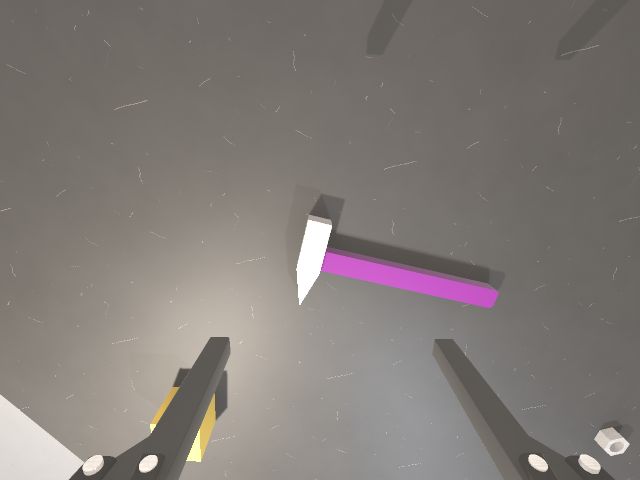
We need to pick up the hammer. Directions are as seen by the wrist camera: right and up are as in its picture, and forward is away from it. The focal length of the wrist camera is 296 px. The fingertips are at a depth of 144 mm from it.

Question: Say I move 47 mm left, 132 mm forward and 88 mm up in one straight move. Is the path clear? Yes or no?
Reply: No
